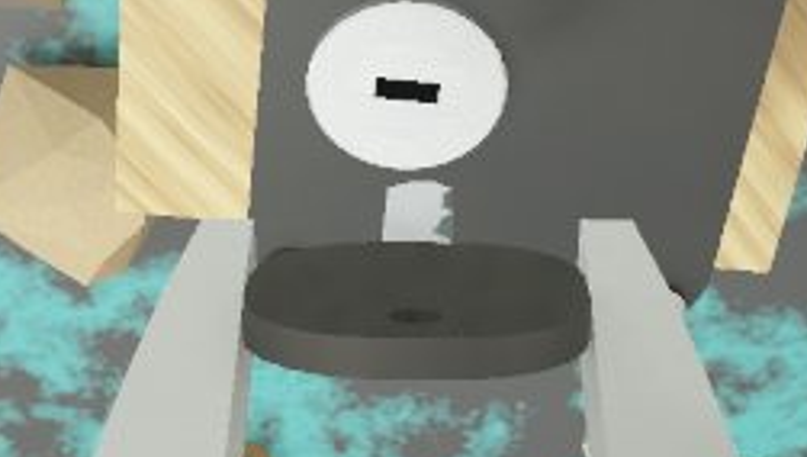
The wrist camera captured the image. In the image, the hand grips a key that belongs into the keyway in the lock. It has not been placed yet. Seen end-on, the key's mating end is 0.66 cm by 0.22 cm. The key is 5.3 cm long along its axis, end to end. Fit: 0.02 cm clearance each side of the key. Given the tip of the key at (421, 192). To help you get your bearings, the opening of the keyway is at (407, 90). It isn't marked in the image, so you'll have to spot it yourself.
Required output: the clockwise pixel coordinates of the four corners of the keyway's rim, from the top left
(376, 76), (440, 83), (437, 103), (373, 97)

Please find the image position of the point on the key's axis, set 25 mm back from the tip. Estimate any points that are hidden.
(418, 258)

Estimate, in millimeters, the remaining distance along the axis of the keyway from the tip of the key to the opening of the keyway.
21 mm

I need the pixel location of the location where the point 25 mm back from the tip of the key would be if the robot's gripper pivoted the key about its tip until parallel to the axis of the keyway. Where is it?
(421, 360)

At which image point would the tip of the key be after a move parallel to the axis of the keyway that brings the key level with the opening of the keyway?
(421, 73)

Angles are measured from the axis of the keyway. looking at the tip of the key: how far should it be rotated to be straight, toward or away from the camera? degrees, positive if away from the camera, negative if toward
-24°

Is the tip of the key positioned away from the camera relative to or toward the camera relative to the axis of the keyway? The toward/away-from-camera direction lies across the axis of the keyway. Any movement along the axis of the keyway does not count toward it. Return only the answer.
Toward

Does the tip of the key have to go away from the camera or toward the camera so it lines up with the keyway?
Away

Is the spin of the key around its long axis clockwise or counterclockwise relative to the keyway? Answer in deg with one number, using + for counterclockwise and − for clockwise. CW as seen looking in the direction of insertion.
7

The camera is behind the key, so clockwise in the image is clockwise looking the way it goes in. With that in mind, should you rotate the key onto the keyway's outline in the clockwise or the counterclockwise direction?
Rotate it in the clockwise direction.
